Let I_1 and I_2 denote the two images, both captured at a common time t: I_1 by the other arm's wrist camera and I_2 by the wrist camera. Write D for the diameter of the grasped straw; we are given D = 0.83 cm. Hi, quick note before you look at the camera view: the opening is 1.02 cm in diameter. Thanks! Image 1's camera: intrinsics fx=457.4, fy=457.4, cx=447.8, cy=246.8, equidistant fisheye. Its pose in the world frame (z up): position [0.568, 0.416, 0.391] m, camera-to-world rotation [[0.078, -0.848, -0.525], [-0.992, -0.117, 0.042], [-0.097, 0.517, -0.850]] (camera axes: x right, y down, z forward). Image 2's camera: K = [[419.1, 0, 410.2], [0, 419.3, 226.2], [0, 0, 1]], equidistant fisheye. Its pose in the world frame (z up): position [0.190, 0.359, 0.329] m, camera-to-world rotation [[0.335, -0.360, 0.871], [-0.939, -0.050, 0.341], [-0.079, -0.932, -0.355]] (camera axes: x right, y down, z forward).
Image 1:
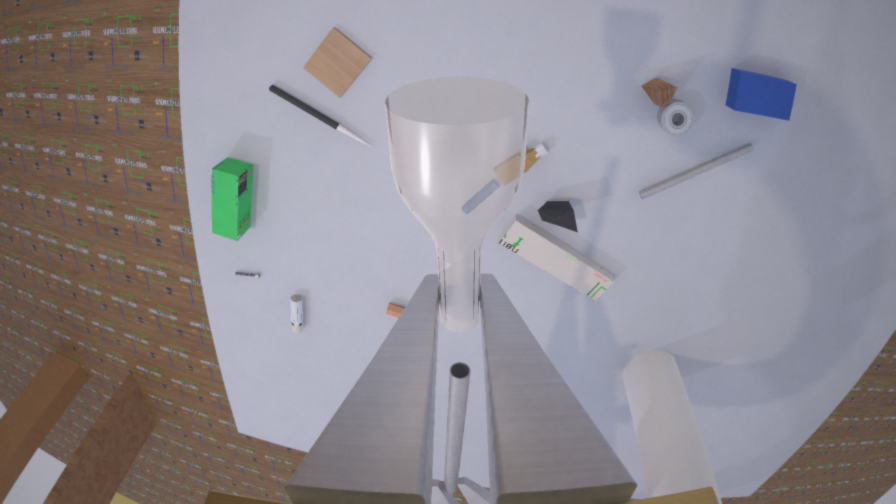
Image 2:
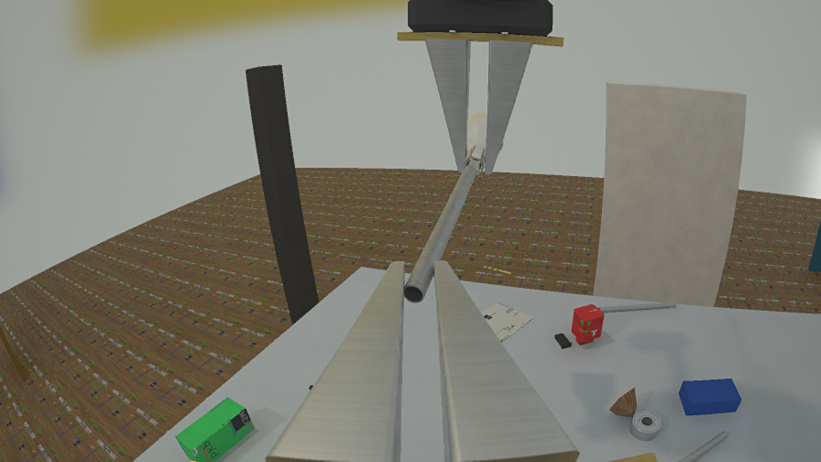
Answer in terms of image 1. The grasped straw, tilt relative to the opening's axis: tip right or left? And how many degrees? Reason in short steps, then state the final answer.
Tip at [460, 370]
50 mm back along its center line: [455, 431]
If it were straight, that would be at [460, 431]
The difference has a component of 5.3 px left
At about 2.11 px/mm, that's 5.3 / 2.11 = 2.5 mm
Its rear end leans asin(2.5 / 50) = 3° that way, so its tip points right
So: right, 3°

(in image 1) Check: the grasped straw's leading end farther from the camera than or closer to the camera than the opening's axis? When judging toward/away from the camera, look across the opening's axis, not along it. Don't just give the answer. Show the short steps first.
Image 1: tip at [460, 370], opening at [459, 317]
Image 2: tip at [470, 171], opening at [473, 165]
Let g be the gap along the axis, d the offset away from image 1's camera, and s the offset to the right in image 1
s ≈ 0.0 mm
In image 1 it looks 20.7 mm out along the axis: 0.68 g - 0.73 d = 20.7
In image 2 it looks 4.2 mm out along the axis: 0.36 g + 0.91 d - 0.22 s = 4.2
Solving: g = 24.8 mm, d = -5.2 mm
So: closer
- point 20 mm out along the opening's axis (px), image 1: [460, 352]
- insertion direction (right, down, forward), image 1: [-0.02, -0.78, -0.62]
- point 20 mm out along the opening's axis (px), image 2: [470, 176]
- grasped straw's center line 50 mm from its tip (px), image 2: [454, 206]
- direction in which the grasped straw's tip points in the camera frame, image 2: [0.29, -0.47, 0.84]
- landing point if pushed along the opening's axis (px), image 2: [474, 158]
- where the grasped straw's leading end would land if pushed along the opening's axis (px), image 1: [459, 328]
